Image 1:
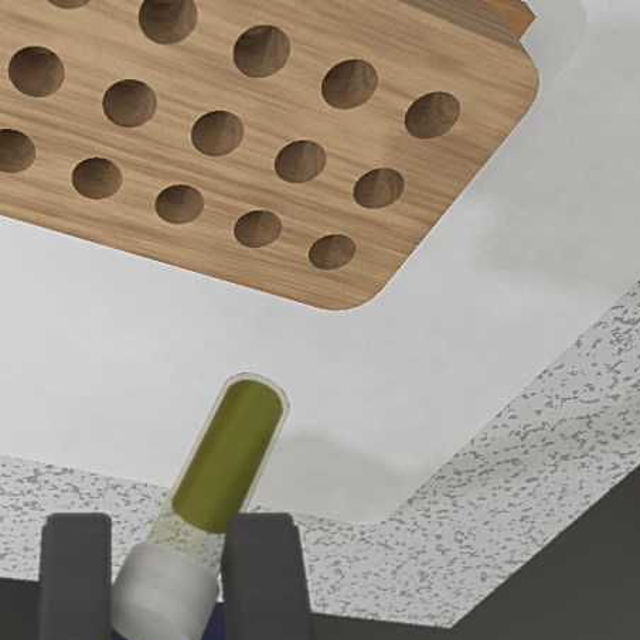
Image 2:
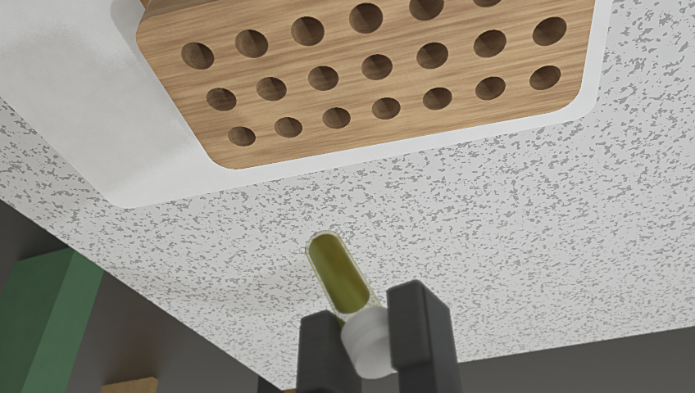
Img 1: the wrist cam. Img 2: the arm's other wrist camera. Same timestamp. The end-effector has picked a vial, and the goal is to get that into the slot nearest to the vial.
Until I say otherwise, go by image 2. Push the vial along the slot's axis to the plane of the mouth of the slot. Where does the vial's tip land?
[323, 80]
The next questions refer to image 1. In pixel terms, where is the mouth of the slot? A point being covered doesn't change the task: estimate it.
[217, 134]
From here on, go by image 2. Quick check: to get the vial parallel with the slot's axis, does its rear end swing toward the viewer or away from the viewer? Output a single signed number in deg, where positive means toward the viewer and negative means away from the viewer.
-18
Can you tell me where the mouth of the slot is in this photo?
[323, 78]
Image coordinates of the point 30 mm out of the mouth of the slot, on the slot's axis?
[323, 130]
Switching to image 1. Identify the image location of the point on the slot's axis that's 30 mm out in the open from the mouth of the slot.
[228, 214]
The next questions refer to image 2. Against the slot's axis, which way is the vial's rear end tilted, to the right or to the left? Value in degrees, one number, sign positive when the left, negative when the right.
-19
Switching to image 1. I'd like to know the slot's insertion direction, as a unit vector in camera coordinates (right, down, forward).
[0.00, -0.72, 0.69]
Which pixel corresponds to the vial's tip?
[257, 394]
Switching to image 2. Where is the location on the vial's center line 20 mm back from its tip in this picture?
[345, 287]
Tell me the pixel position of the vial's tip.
[322, 244]
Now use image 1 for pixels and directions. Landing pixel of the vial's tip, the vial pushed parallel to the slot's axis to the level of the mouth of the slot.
[219, 131]
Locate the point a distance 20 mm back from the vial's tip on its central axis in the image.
[213, 488]
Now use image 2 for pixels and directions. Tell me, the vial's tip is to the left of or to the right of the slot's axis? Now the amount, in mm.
0 mm
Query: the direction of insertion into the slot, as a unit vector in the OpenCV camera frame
[-0.03, -0.77, 0.63]
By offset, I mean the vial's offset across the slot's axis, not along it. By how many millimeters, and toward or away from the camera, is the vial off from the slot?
1 mm away from the camera.
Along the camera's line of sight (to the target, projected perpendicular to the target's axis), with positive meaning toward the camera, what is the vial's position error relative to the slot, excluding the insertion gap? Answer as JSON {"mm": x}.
{"mm": -1}
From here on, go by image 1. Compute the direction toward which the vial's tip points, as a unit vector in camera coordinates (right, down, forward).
[0.43, -0.69, 0.58]
